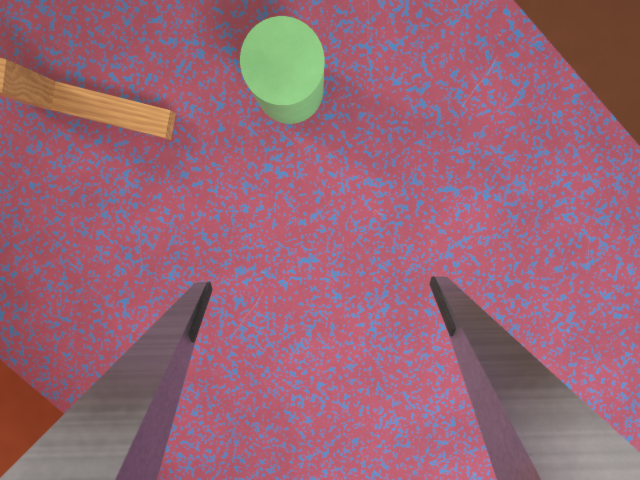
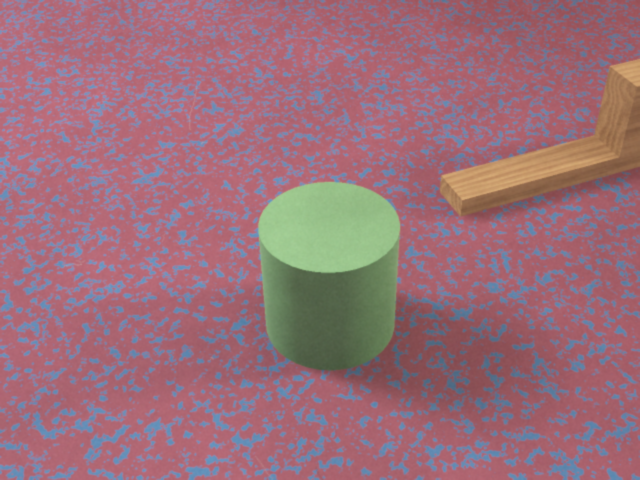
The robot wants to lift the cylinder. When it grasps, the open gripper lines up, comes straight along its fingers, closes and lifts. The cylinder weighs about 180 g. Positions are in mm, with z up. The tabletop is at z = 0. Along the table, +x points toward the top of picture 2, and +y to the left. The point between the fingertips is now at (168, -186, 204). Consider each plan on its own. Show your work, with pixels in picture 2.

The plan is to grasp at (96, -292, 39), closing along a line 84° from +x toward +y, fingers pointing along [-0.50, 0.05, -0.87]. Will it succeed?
Open fingertips: (251, 228) and (422, 237)
Their height above the table: 39 mm
Way in: clear.
The fingers overlap it by 23 mm from their tips.
They meet a corner or a slope.
That's too steep for friction to hold.
Answer: No.

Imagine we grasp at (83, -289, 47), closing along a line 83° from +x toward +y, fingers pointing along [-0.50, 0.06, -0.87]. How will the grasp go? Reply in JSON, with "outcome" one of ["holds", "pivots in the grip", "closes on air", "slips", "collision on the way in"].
Open fingertips: (243, 232) and (420, 243)
Their height above the table: 47 mm
Way in: clear.
The fingers overlap it by 19 mm from their tips.
Width at the pads: 61 mm
Once gripped, the pads press on it about 10° from head-on.
Weight: about 180 g
Center of mass: (329, 275)
The pads can hold that.
Answer: {"outcome": "holds"}

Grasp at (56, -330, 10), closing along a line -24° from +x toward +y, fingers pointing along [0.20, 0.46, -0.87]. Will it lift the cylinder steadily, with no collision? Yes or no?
Open fingertips: (386, 397) and (444, 277)
Their height above the table: 10 mm
Way in: clear.
Between the pads: nothing. They close 14 mm to the side of it.
Answer: No

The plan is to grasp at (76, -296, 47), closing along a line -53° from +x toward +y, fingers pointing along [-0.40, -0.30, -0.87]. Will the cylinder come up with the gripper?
Open fingertips: (271, 287) and (413, 214)
Their height above the table: 47 mm
Way in: clear.
The fingers overlap it by 20 mm from their tips.
Width at the pads: 64 mm
Once gripped, the pads press on it head-on.
Weight: about 180 g
Center of mass: (329, 275)
The pads can hold that.
Answer: Yes
